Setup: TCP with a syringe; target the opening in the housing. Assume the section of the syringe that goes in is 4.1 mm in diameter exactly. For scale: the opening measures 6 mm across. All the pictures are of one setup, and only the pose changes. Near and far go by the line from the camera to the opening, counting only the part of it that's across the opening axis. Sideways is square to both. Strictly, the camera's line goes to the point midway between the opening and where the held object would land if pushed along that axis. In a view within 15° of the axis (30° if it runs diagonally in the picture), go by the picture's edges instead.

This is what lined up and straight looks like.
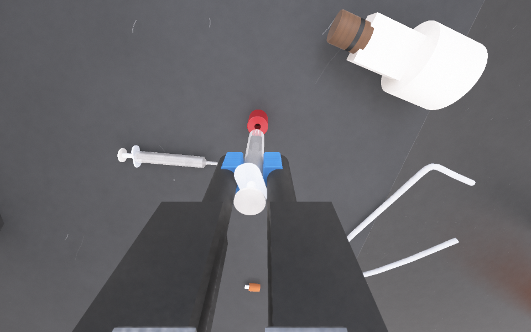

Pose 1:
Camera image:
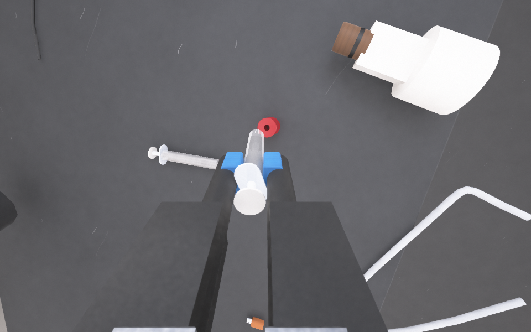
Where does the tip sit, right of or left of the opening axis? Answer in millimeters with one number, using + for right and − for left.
-3.4
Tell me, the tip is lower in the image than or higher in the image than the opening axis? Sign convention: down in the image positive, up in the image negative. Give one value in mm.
0.9

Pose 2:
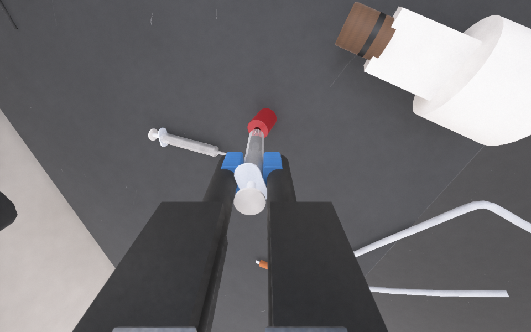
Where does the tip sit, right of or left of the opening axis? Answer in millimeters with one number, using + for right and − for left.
0.1
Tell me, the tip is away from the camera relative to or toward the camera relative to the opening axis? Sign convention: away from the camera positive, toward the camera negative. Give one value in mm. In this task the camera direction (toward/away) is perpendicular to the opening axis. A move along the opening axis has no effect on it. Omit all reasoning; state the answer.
0.2

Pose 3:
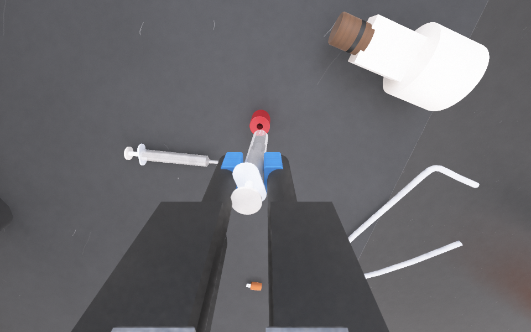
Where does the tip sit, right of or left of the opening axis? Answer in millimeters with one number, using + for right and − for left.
2.6
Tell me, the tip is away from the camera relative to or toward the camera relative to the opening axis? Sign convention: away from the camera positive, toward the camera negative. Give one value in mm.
-0.8

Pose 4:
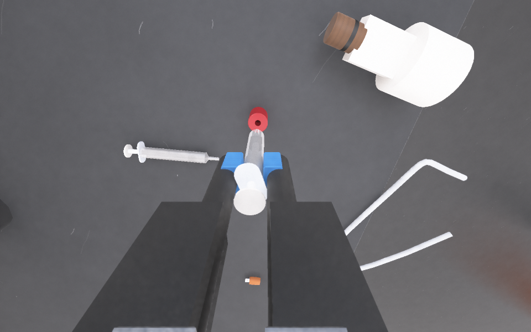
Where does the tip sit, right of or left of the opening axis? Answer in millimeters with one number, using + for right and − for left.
0.1

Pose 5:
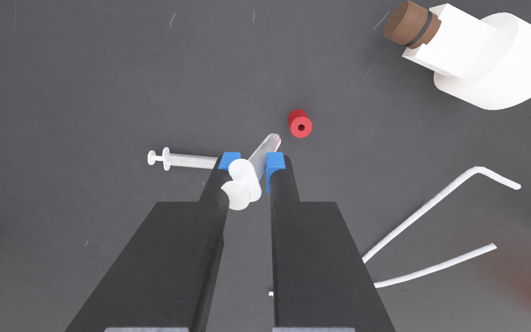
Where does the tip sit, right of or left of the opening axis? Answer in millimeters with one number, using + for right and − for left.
-22.1
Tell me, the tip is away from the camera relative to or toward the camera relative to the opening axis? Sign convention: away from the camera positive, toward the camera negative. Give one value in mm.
0.2

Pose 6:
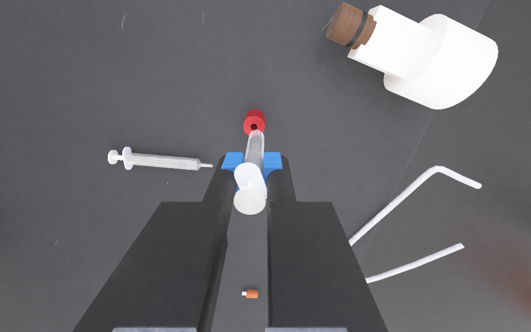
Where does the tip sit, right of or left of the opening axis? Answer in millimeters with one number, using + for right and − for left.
3.4
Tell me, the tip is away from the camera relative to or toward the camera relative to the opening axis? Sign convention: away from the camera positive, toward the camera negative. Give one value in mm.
2.9

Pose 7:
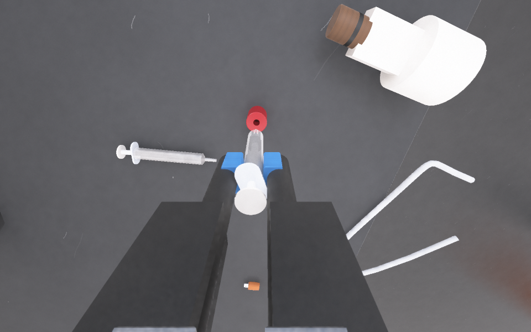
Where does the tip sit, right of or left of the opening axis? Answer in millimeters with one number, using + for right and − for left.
0.6
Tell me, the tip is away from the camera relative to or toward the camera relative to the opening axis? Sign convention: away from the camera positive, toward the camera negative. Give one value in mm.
3.7
